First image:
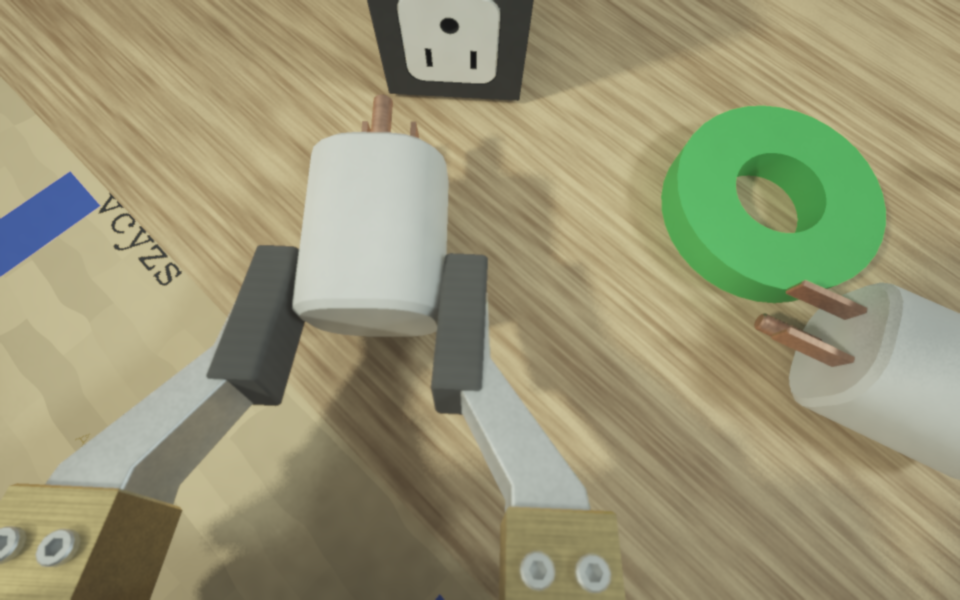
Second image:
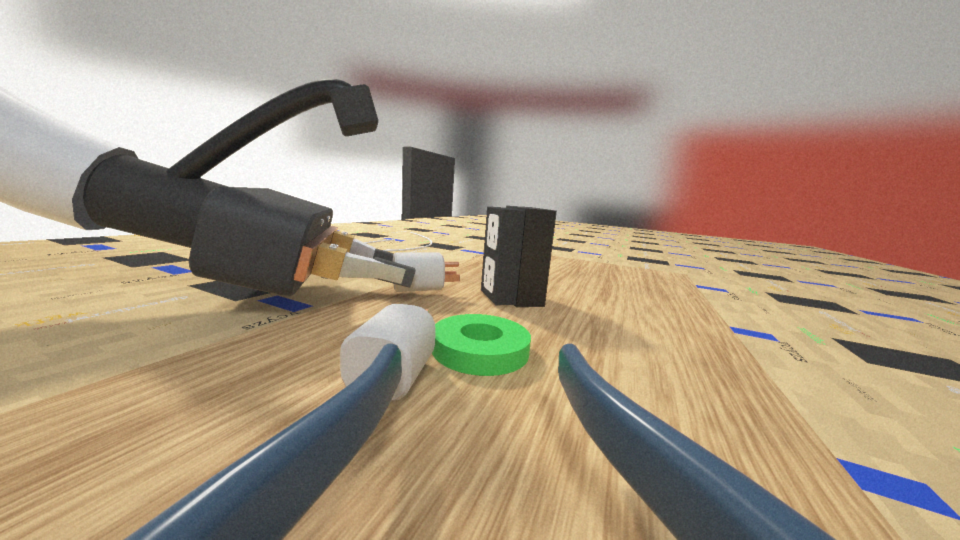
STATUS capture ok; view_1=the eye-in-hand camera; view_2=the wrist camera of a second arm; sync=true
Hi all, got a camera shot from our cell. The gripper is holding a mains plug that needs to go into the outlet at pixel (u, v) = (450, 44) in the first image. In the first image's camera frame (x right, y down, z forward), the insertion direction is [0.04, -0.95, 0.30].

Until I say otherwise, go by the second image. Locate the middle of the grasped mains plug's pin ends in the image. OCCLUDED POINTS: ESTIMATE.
(458, 270)

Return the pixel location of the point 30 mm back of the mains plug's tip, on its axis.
(424, 271)

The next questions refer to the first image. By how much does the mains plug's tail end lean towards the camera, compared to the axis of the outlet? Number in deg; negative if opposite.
-1

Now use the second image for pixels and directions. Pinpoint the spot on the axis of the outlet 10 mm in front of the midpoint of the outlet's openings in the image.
(477, 274)

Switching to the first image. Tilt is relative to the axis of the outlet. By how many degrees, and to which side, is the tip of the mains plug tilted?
2° to the left

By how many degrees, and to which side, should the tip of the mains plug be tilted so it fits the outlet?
2° to the right

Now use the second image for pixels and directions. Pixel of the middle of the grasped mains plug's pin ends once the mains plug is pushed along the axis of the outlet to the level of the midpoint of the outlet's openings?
(483, 270)

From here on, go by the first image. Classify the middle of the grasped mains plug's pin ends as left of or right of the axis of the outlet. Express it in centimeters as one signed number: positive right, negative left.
-1.43

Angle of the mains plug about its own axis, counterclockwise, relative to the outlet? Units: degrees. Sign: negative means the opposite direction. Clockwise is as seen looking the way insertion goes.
1

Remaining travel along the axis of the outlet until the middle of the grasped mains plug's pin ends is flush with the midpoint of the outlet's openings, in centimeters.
2.40 cm

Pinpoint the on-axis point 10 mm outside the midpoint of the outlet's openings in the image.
(448, 73)

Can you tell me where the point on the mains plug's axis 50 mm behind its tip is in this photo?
(374, 301)

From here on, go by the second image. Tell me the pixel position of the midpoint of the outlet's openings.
(488, 274)

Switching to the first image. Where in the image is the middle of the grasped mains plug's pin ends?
(387, 115)

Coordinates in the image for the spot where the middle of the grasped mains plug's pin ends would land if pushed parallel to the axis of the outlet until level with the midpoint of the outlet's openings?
(397, 42)

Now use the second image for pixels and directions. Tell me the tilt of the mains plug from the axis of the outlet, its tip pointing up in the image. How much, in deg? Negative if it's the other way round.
2

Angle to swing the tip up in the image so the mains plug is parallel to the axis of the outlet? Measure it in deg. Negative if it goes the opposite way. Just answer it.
-2

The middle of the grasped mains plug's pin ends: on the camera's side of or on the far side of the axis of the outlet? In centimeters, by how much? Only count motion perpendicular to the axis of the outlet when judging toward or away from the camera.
Far side, 1.43 cm

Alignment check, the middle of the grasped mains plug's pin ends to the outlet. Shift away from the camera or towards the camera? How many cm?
Towards, 1.43 cm
